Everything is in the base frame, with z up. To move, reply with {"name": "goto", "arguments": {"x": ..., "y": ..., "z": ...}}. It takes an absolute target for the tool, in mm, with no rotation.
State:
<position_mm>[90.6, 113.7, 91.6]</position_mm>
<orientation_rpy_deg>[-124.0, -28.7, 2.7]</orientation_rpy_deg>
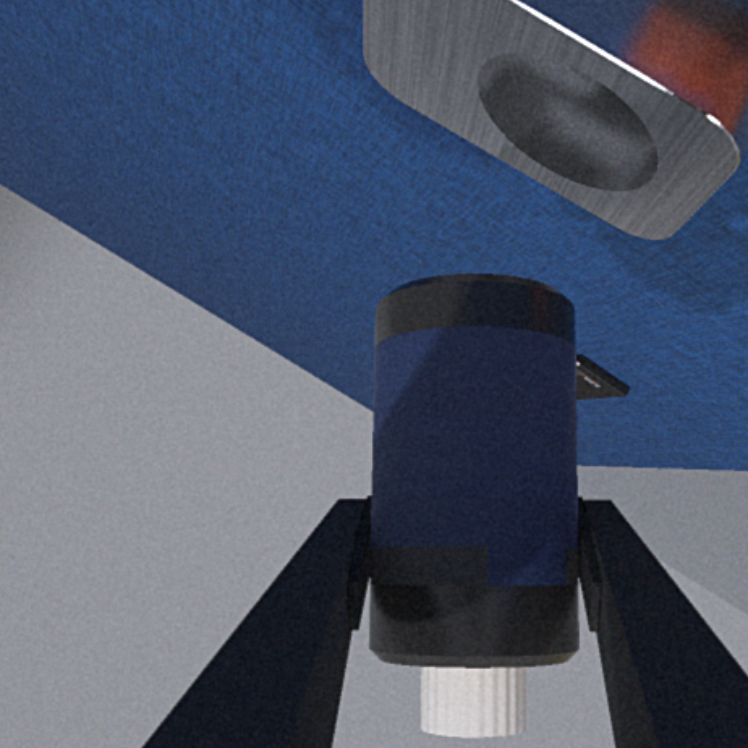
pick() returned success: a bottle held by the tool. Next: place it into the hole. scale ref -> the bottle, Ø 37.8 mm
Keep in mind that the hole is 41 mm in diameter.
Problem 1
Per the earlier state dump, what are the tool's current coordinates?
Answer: [90.6, 113.7, 91.6]
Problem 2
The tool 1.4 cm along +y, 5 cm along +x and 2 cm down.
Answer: {"name": "goto", "arguments": {"x": 140.6, "y": 127.7, "z": 71.6}}
